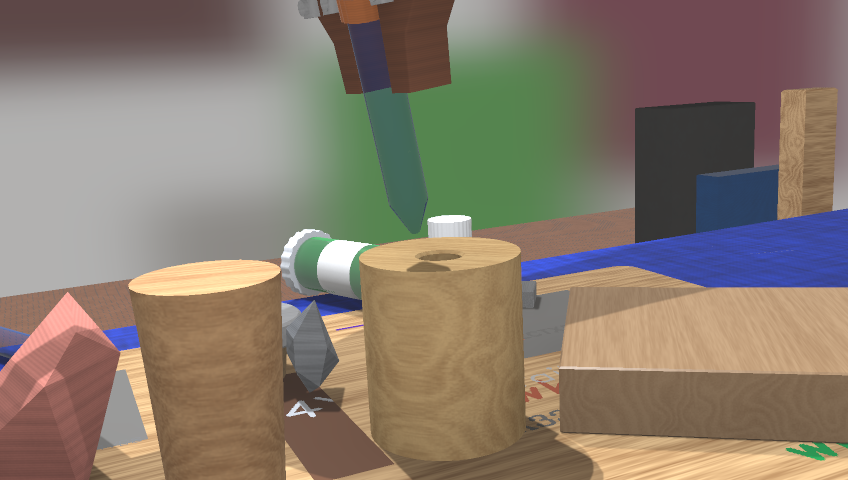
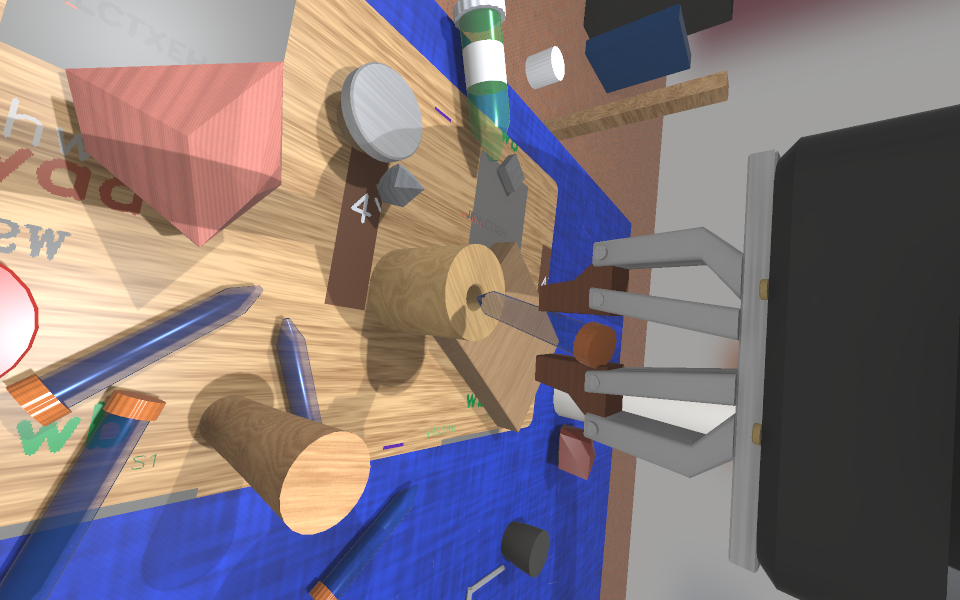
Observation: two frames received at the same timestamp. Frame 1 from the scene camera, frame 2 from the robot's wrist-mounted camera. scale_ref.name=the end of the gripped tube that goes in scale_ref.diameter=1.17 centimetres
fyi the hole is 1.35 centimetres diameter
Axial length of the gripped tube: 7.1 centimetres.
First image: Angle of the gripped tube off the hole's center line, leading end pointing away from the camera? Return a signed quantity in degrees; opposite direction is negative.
19
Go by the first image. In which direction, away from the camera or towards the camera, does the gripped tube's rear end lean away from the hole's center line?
towards
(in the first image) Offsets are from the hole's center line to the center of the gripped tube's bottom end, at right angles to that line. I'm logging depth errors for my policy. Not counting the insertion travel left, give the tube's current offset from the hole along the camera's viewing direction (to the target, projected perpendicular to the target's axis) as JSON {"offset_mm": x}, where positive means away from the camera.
{"offset_mm": -4.4}
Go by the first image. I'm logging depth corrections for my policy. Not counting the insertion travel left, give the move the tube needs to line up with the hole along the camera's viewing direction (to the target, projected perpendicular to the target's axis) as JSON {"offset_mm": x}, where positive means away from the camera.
{"offset_mm": 4.4}
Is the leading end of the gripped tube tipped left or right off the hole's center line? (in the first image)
right
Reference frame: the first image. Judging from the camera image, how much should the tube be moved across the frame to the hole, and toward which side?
7.1 mm toward the right
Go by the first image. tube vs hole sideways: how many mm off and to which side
7.1 mm, left
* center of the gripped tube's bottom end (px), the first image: [415, 231]
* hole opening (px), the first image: [440, 255]
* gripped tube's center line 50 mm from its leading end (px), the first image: [380, 71]
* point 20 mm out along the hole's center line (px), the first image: [436, 190]
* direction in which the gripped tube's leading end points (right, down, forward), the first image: [0.18, 0.85, 0.50]
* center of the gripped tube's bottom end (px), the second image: [479, 298]
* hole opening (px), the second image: [475, 298]
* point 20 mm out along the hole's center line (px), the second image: [508, 299]
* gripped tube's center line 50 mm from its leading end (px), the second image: [554, 328]
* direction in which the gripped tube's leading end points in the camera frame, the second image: [-0.56, -0.23, 0.79]
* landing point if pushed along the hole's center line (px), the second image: [465, 297]
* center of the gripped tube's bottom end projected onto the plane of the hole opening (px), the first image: [416, 259]
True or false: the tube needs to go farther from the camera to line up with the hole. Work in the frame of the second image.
True
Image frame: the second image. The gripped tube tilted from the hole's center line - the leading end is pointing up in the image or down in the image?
up
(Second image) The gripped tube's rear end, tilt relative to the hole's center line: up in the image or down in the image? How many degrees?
down, 12 degrees
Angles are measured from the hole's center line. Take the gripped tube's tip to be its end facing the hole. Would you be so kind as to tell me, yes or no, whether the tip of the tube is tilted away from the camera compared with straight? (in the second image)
Yes
